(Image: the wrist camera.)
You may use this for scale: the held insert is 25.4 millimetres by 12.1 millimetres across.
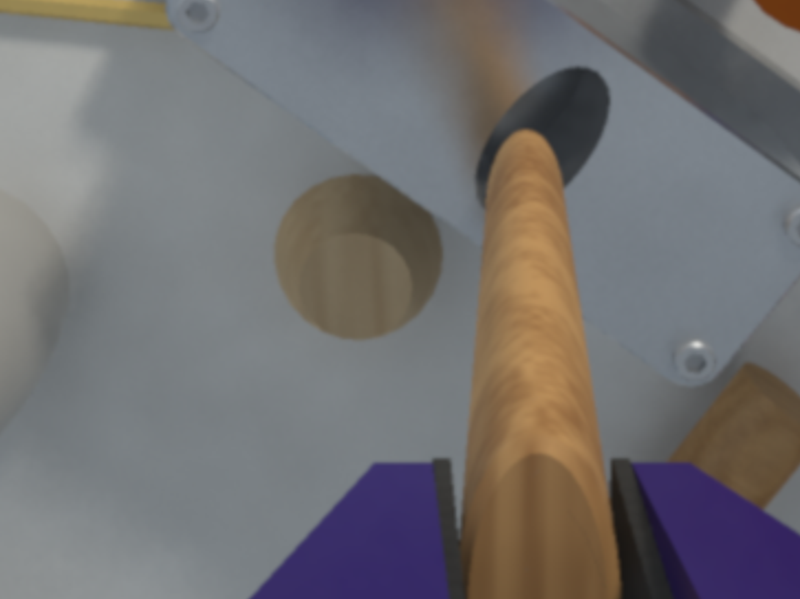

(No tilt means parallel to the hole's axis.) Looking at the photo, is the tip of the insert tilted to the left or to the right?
To the right.
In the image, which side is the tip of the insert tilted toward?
Right
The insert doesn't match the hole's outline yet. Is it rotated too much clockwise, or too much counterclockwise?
It's rotated too much counterclockwise.
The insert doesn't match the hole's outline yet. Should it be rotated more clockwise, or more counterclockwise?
It should be rotated more clockwise.
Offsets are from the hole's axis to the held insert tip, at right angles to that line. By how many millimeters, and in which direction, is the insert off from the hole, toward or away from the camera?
9 mm away from the camera
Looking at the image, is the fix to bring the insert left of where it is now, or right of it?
The fix is to bring it right.
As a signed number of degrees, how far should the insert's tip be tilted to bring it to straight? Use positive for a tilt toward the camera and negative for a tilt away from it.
+7.4°
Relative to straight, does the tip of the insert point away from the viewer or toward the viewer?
away
